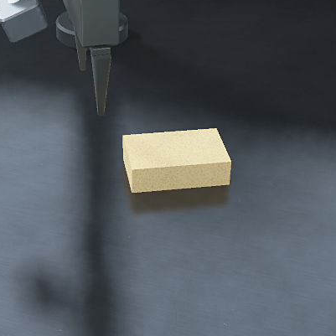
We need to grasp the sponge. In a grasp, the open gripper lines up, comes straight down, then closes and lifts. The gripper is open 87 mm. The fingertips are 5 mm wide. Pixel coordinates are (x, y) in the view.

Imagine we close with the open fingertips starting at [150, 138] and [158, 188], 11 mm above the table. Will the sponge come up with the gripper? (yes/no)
yes
